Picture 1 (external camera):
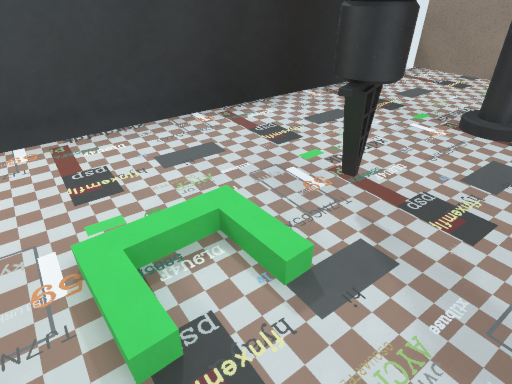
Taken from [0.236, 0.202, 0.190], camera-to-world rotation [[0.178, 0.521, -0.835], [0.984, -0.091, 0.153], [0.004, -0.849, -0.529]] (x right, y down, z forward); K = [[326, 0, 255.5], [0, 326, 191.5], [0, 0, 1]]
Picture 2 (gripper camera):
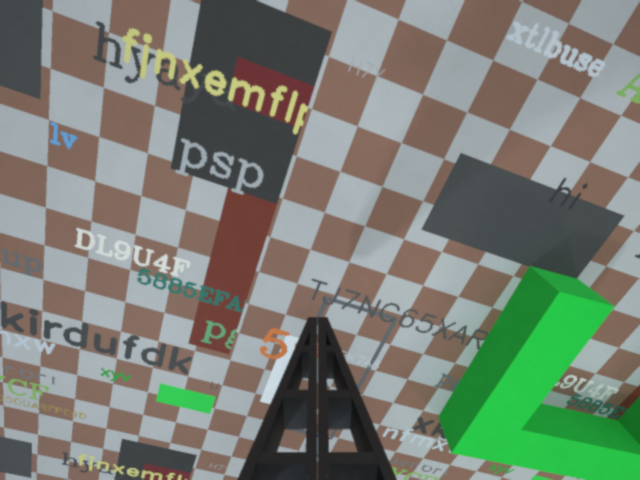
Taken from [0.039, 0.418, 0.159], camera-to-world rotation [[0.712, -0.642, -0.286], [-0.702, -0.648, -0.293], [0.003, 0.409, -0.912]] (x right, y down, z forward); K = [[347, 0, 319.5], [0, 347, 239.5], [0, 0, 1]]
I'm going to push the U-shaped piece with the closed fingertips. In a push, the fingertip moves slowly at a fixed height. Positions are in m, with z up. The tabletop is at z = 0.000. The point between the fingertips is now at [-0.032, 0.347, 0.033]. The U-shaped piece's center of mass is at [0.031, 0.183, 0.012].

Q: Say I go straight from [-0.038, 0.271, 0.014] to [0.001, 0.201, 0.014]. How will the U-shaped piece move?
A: It slides, and turns counterclockwise by about 10° (seen from above).
